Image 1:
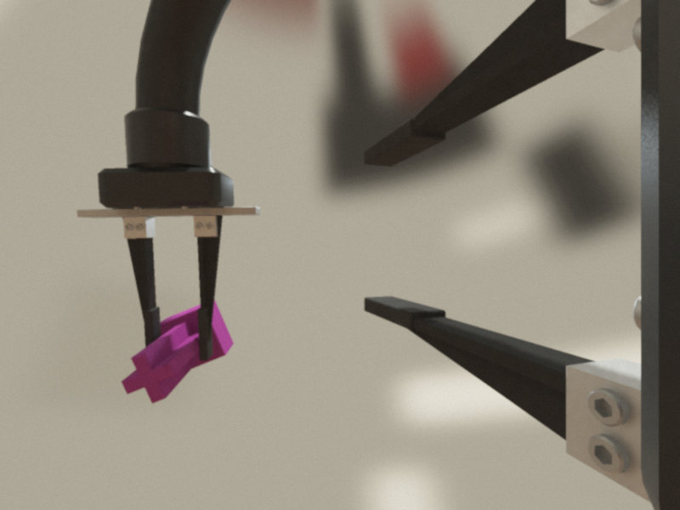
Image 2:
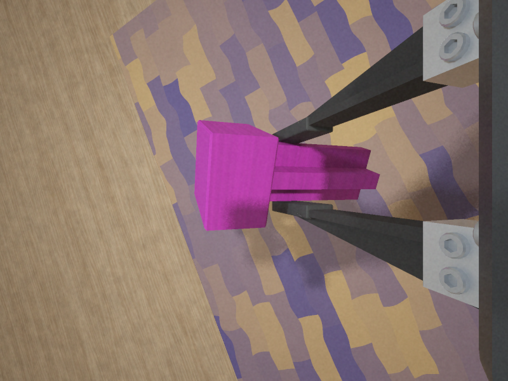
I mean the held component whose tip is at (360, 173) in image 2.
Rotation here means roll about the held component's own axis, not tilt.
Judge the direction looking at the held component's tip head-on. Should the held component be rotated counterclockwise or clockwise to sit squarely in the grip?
clockwise

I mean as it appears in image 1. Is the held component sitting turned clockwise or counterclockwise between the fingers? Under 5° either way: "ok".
counterclockwise

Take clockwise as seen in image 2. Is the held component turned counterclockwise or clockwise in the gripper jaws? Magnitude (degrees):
clockwise, 20°

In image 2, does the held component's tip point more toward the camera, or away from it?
away

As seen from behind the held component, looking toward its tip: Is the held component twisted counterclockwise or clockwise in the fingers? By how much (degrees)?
clockwise, 20°
